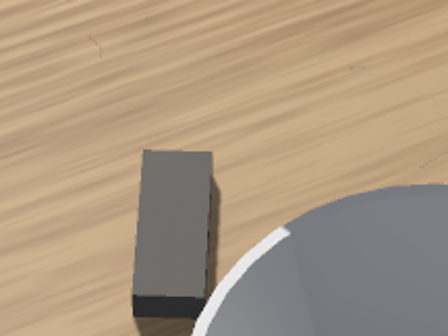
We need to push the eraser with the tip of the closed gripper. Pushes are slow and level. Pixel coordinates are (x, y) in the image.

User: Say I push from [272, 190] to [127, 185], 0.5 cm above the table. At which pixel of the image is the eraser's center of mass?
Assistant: [173, 232]

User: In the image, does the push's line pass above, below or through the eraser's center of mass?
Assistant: Above it

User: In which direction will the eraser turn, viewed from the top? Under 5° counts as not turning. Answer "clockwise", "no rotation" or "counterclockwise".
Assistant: counterclockwise
